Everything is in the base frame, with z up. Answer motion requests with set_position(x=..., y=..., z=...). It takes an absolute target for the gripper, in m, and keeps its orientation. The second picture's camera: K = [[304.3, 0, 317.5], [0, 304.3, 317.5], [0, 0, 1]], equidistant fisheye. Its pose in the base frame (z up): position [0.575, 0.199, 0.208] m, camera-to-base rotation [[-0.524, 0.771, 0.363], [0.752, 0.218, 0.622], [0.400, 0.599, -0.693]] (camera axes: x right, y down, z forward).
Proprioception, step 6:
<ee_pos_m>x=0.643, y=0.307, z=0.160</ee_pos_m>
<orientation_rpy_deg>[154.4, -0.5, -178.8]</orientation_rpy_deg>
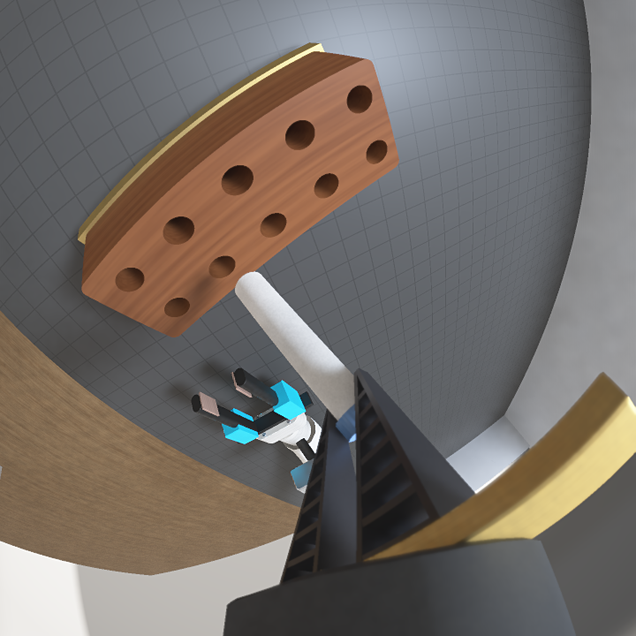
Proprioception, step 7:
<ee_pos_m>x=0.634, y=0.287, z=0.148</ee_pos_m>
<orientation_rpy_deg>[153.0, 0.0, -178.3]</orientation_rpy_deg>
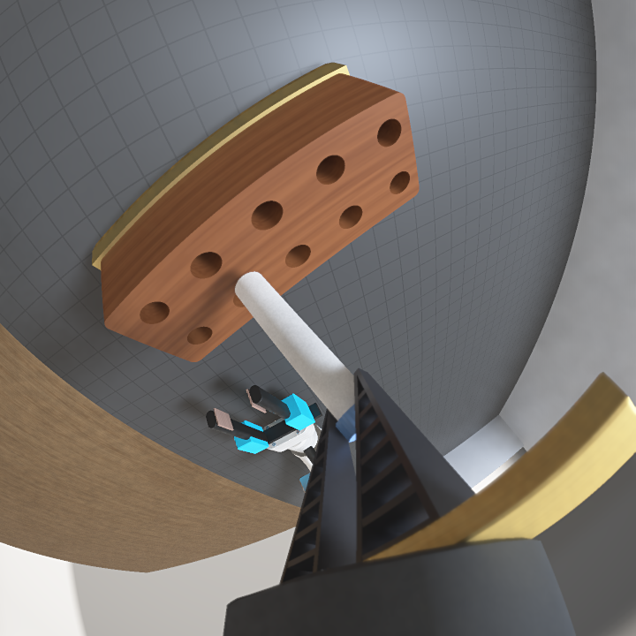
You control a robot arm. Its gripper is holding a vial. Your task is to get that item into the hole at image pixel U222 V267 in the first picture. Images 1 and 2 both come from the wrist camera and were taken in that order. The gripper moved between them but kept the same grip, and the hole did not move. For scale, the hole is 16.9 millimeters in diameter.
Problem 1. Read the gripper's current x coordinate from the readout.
0.634

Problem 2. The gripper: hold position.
set_position(x=0.634, y=0.287, z=0.148)

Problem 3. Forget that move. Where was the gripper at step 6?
x=0.643, y=0.307, z=0.160
